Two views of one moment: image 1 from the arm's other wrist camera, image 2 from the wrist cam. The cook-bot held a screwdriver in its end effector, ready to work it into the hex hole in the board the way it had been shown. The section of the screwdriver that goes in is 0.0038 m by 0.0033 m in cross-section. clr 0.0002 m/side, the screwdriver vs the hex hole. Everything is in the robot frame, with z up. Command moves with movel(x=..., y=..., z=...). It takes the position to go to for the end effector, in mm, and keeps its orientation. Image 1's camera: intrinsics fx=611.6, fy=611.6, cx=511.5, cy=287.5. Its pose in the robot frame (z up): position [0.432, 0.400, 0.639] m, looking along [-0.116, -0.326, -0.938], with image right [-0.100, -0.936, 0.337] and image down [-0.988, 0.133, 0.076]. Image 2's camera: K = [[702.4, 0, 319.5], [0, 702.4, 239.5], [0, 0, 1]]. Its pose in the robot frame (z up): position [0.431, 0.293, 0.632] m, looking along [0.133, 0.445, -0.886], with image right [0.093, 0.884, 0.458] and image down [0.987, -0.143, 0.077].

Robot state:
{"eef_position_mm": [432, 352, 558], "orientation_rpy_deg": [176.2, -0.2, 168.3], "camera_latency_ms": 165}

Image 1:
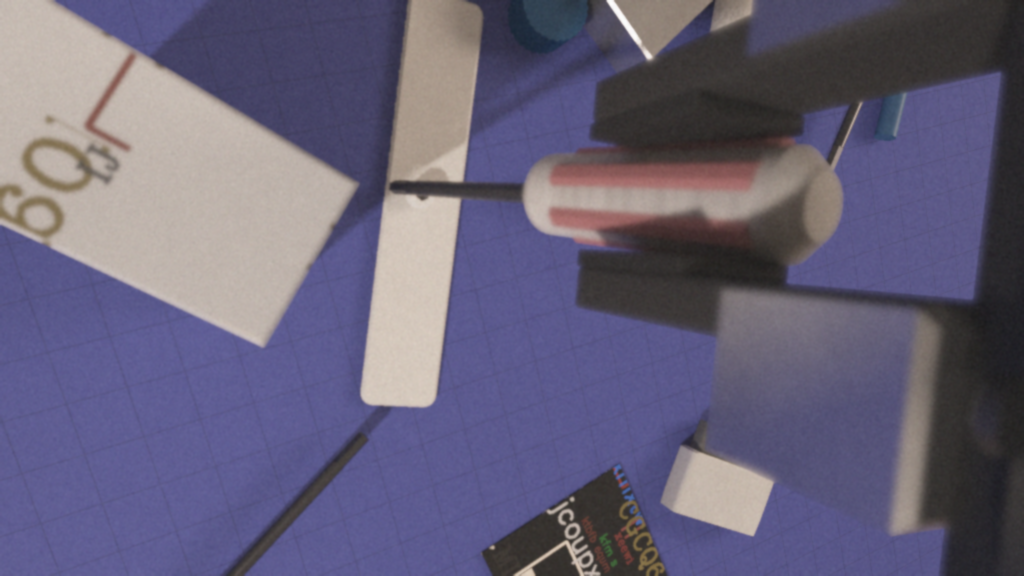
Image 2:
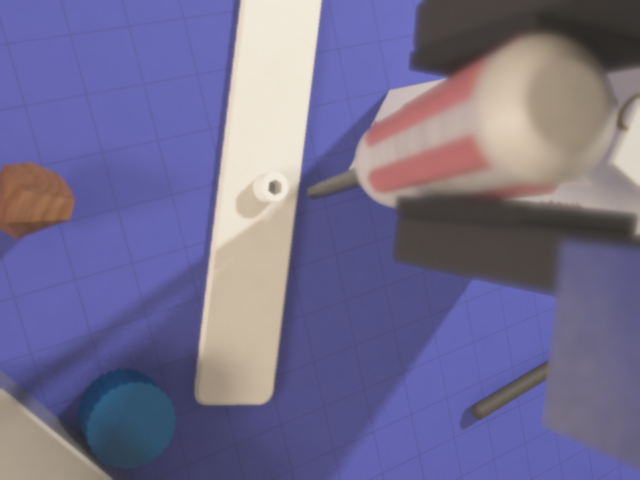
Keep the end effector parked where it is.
movel(x=432, y=352, z=558)
